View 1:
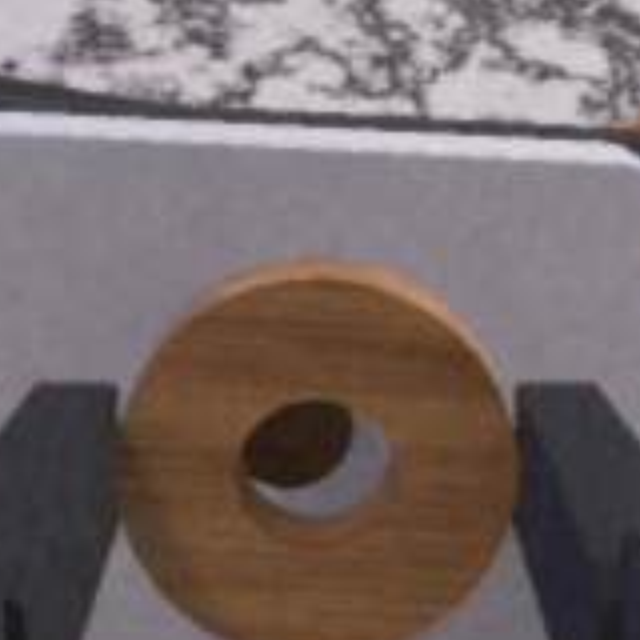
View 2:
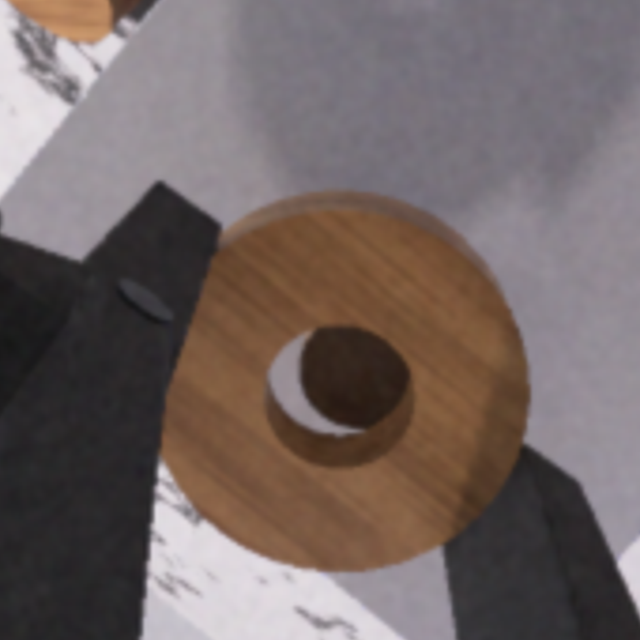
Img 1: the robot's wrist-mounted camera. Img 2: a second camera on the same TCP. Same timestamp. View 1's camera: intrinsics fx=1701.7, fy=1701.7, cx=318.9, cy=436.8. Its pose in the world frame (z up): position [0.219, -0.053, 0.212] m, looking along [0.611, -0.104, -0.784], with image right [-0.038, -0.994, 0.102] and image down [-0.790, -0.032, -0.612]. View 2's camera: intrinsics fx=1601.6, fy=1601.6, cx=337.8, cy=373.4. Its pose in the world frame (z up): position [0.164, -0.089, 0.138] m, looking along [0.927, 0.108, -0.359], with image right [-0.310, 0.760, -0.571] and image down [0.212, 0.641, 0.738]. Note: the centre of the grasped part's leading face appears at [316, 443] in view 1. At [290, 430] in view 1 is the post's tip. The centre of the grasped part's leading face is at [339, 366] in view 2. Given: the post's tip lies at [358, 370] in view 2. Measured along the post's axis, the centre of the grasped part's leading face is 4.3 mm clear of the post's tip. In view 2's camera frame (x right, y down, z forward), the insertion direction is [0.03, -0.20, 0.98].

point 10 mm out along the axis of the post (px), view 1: [297, 466]
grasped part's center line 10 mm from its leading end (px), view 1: [315, 474]
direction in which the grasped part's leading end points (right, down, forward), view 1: [0.00, -0.30, 0.95]
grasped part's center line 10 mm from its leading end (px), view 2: [339, 395]
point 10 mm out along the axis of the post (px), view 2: [356, 389]
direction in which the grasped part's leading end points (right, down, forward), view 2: [0.00, -0.30, 0.95]
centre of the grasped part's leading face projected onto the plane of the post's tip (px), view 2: [340, 359]
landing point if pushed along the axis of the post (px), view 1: [312, 428]

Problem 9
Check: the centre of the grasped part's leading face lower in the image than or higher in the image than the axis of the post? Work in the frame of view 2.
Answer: higher

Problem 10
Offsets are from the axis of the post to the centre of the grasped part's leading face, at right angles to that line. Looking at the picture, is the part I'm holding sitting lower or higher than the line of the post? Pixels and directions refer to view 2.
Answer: higher

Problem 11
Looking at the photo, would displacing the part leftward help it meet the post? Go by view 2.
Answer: No

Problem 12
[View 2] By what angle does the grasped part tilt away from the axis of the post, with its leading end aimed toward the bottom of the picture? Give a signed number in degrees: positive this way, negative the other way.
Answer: -6

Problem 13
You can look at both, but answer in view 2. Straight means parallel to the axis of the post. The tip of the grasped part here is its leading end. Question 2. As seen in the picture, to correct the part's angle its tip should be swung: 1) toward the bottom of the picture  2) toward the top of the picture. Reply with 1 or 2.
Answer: 1
